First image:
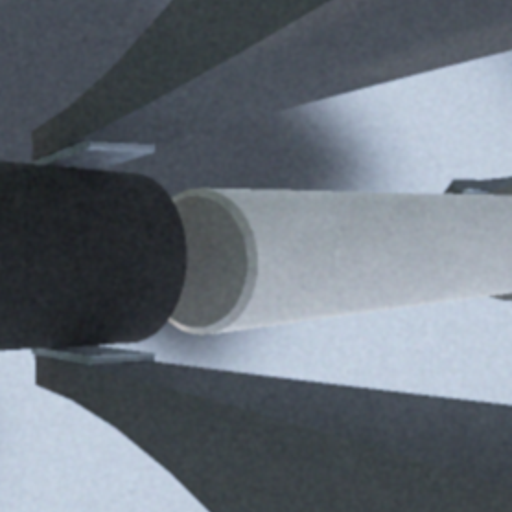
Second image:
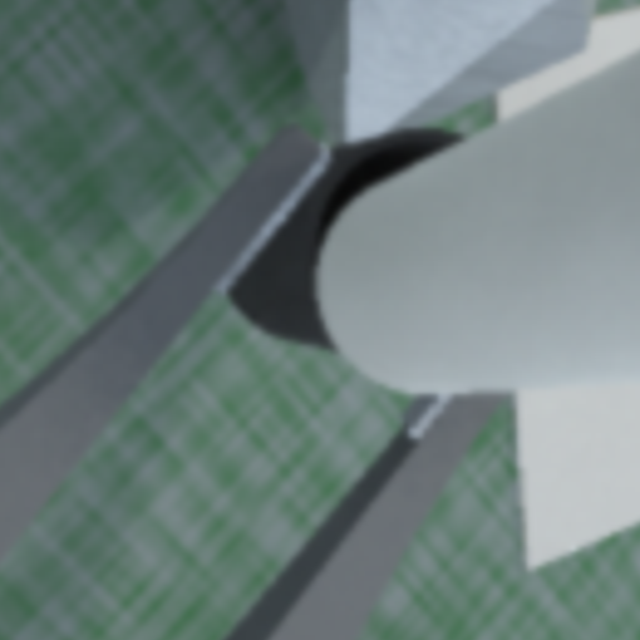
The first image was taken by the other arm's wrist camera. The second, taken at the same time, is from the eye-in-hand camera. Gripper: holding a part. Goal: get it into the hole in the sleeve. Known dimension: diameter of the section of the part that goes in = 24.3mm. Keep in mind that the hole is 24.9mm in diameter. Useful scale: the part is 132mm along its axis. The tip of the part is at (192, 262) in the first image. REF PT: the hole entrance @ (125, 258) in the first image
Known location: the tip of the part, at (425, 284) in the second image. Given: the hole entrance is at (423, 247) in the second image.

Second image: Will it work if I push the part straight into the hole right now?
No. Swing the part's back end 4° toward the bottom of the picture, pivoting on its tip. Shift the part 2.3 mm right and 4.1 mm toward the top of the picture. Then guide it straight in.
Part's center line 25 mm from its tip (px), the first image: (285, 256)
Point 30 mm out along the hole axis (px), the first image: (250, 260)
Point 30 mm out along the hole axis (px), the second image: (492, 246)
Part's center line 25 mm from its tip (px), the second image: (482, 269)
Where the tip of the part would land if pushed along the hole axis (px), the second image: (404, 283)
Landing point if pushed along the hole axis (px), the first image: (144, 261)
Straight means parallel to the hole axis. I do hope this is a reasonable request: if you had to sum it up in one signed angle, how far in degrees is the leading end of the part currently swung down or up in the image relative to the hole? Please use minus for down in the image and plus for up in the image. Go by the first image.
-3°
